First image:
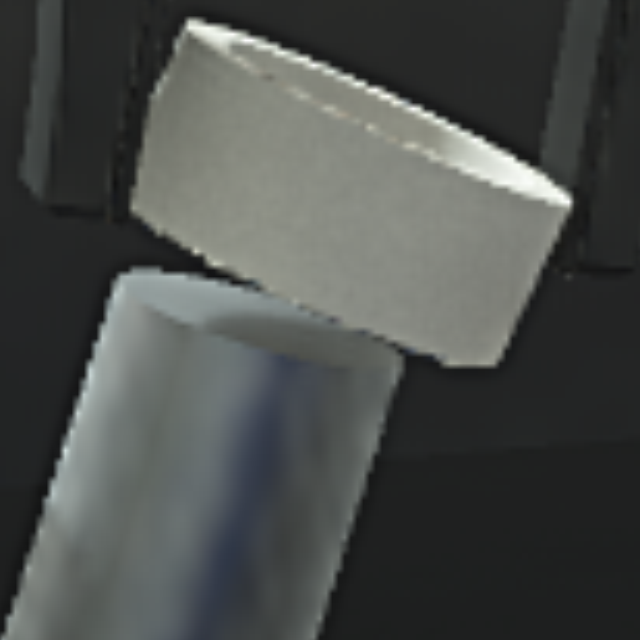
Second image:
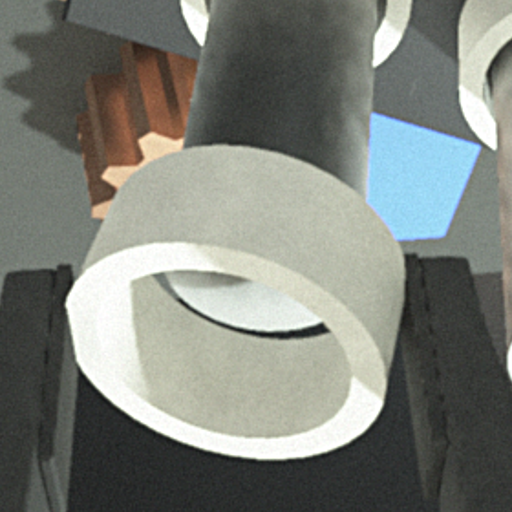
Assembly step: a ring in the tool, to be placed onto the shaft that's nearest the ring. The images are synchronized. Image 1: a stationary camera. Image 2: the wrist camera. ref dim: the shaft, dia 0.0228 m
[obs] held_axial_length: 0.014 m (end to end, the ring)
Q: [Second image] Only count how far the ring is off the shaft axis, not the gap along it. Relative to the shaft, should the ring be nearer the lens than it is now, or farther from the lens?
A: Farther
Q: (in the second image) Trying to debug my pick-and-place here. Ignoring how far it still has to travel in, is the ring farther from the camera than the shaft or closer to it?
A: Closer
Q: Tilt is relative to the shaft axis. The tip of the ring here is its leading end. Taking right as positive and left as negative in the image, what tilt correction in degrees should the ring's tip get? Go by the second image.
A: -8°
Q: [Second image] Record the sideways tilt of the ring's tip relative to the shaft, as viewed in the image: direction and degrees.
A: Right, 8°
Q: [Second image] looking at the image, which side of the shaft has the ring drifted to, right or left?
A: left
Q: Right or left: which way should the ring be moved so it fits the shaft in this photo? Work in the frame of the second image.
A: right
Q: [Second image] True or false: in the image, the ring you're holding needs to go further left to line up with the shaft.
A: False
